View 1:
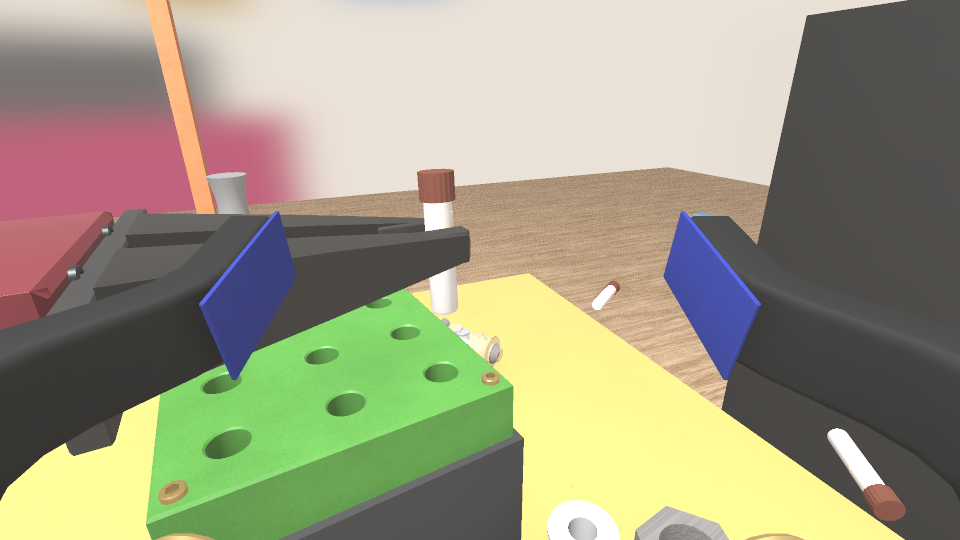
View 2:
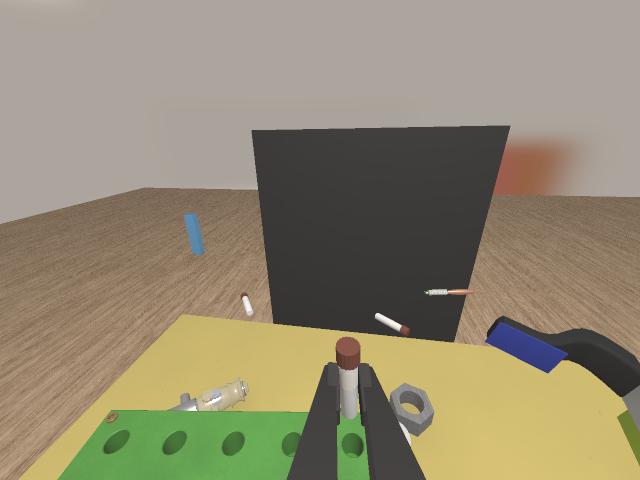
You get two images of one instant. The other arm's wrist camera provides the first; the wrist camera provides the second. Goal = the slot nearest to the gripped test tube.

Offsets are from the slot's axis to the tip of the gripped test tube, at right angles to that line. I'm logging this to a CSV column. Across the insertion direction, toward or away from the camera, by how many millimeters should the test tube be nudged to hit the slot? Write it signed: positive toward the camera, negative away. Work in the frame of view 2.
3.2
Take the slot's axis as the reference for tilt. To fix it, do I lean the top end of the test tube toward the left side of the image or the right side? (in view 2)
Right side
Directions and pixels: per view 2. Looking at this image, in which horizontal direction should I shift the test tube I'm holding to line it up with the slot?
To the right.
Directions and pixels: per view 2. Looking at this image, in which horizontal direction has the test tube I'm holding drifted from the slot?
To the left.
